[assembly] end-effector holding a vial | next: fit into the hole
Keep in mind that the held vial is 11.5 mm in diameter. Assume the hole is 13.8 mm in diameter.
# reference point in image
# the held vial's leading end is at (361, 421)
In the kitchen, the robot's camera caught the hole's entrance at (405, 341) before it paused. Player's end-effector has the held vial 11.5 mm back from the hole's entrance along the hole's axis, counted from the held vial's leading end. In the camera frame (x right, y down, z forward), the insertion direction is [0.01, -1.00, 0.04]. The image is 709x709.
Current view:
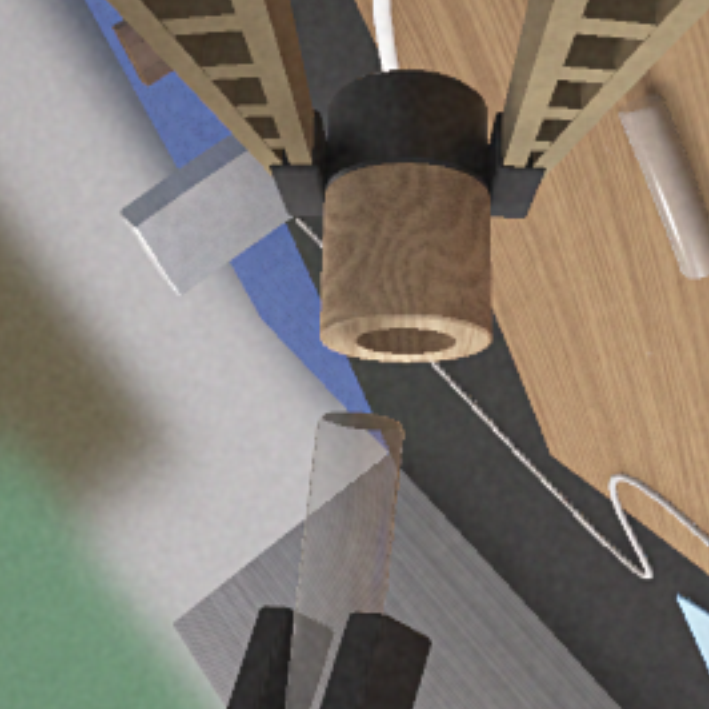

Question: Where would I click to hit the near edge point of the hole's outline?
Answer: (407, 327)
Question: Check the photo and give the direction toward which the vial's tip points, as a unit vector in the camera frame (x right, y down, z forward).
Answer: [0.10, -0.99, 0.10]
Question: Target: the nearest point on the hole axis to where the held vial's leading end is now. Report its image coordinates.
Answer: (405, 424)
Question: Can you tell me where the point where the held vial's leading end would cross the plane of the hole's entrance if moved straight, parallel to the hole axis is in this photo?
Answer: (362, 337)
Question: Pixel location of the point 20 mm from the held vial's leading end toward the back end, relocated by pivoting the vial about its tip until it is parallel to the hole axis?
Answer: (358, 574)
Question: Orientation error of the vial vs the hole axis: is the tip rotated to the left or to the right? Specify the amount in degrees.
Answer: 5 deg right
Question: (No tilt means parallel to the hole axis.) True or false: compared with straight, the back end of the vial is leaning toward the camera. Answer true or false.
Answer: true
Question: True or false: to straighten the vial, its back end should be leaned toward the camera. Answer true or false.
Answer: false
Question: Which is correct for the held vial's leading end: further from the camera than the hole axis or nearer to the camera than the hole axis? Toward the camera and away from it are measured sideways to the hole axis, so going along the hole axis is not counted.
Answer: Nearer
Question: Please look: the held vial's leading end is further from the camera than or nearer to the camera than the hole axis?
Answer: Nearer
